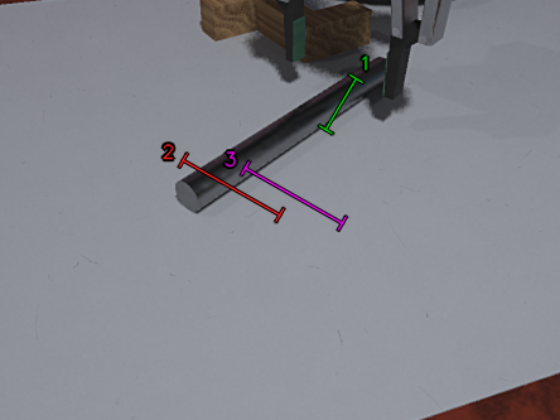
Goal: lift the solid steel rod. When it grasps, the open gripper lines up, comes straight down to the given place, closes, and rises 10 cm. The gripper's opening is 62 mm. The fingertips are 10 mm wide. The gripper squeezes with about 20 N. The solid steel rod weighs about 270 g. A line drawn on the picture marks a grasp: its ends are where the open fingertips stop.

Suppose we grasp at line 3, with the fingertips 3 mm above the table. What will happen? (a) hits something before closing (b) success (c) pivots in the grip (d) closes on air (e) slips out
a
